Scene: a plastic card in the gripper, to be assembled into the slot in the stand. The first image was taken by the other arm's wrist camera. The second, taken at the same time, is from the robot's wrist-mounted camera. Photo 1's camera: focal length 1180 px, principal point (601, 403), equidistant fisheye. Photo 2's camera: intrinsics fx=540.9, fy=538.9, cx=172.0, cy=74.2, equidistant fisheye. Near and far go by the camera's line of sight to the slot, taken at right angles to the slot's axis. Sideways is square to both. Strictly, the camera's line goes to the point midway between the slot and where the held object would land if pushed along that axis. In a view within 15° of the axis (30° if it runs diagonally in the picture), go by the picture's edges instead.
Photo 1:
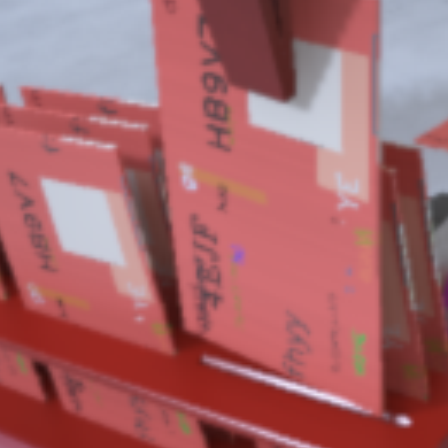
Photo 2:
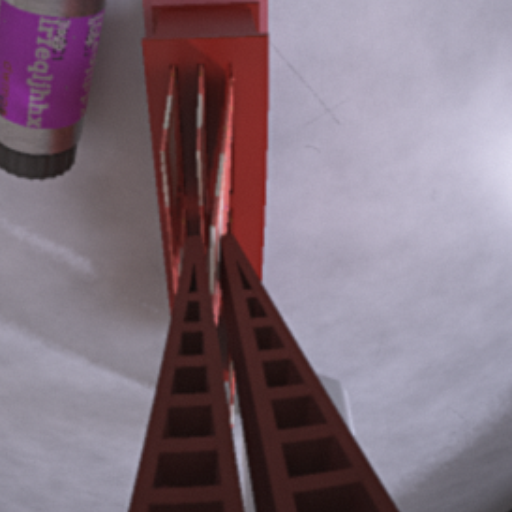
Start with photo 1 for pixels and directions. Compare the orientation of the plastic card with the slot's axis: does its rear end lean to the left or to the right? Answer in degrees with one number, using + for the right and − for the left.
+7
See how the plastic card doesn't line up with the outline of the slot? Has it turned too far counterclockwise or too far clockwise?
clockwise
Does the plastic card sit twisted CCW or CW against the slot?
It sits twisted 2° CW.
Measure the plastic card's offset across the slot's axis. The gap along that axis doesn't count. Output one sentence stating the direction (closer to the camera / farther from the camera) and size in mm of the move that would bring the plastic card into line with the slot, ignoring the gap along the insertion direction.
Move it 3 mm closer to the camera.
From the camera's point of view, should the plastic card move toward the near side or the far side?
Toward the near side.
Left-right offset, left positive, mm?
3 mm
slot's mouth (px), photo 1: (296, 390)
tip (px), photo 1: (278, 370)
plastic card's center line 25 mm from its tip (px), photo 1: (270, 268)
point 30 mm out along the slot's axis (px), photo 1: (267, 269)
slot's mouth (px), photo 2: (229, 133)
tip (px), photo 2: (229, 148)
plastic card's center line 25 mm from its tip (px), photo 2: (225, 185)
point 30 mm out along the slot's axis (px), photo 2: (232, 183)
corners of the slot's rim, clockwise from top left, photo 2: (226, 66), (230, 66), (232, 191), (228, 191)
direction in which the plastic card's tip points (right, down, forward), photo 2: [0.14, -0.33, 0.93]
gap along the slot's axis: 4 mm
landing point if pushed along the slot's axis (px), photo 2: (229, 142)
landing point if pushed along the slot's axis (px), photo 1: (282, 385)
